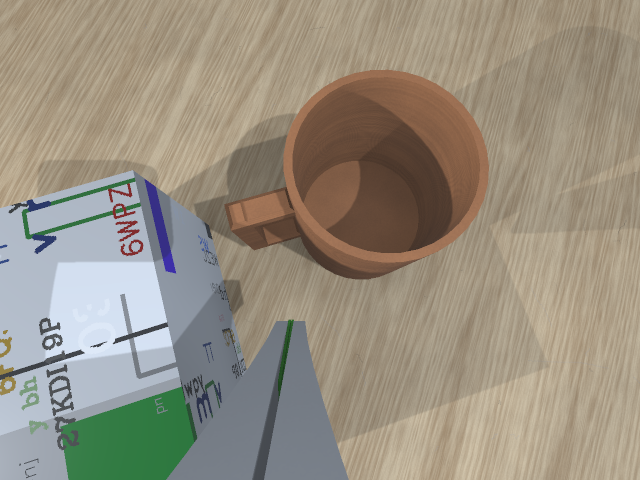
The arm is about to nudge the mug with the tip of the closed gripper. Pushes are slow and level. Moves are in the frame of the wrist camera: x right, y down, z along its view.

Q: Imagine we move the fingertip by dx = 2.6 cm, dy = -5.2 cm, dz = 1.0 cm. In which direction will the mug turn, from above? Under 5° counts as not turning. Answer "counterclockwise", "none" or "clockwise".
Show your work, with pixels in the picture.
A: The push goes from (291, 334) to (356, 198).
In the picture, it goes mostly up.
The center of mass is at (357, 202). Projected to the push's height, it's at (369, 171).
The push's line passes through the center of mass.
Pushing up, through the center of mass, slides it with almost no turn.
Answer: none
